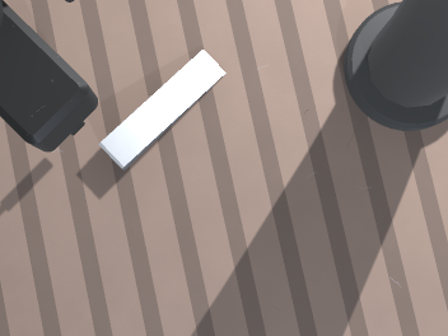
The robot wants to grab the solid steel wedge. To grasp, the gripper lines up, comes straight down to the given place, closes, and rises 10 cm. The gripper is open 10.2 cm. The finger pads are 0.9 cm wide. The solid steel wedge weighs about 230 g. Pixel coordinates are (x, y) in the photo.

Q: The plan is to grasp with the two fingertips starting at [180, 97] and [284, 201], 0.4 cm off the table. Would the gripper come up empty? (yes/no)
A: yes
